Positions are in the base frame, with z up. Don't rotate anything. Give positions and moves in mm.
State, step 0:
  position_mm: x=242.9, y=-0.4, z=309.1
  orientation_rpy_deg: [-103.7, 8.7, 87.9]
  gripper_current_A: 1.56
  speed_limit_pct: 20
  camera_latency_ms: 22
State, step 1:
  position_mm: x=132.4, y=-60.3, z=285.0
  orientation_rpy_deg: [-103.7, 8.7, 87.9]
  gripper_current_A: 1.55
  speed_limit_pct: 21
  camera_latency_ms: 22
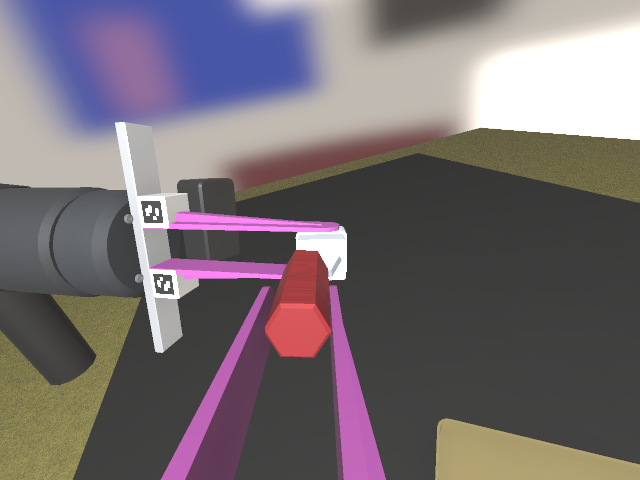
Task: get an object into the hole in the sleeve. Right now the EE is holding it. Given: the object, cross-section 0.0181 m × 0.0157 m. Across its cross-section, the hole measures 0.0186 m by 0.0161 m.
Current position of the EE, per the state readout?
x=132.4, y=-60.3, z=285.0

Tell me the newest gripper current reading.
1.55 A

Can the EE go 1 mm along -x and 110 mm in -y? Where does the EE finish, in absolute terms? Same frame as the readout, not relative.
x=131.4, y=-170.3, z=285.0
